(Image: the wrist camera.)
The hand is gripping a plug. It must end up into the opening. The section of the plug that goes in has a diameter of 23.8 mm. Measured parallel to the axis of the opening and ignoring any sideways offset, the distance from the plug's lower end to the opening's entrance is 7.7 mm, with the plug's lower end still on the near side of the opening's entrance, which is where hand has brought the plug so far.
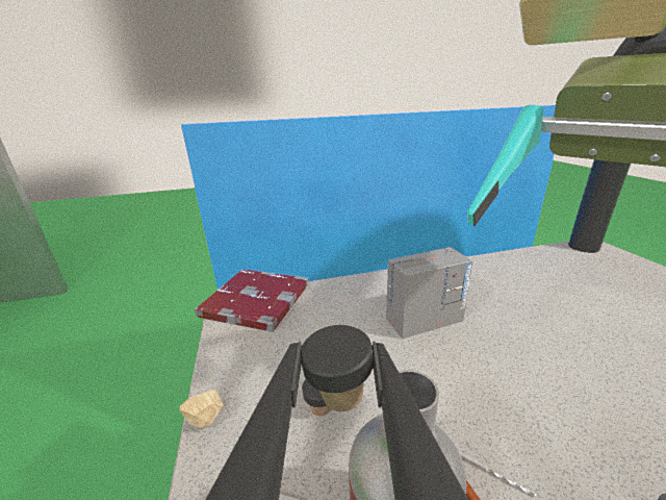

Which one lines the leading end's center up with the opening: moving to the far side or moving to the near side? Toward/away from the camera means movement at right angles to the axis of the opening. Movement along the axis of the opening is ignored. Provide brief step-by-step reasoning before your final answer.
Leading end at [343, 394], opening at [412, 389]
Gap along the axis ≈ 7.7 mm
Pushed straight in, it lands at [343, 405]
Its miss has a component of 21.7 px to the near side
Scale that way ≈ 1.6 px/mm
Offset = 21.7 / 1.6 = 13.6 mm
Final answer: Far side

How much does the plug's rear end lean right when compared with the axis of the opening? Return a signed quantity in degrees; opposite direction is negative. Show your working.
Leading end at [343, 394]
30 mm back along its center line: [335, 347]
If it were straight, that would be at [341, 347]
The difference has a component of 5.6 px left
At about 2.16 px/mm, that's 5.6 / 2.16 = 2.6 mm
Its rear end leans asin(2.6 / 30) = 5° that way, so its leading end points right
Final answer: -5

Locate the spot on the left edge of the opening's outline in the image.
[388, 387]

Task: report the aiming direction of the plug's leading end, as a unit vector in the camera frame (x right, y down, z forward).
[0.12, 0.90, 0.42]

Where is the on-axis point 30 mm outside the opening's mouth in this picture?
[416, 345]

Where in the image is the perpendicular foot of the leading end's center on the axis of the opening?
[413, 378]

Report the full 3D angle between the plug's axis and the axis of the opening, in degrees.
5 deg
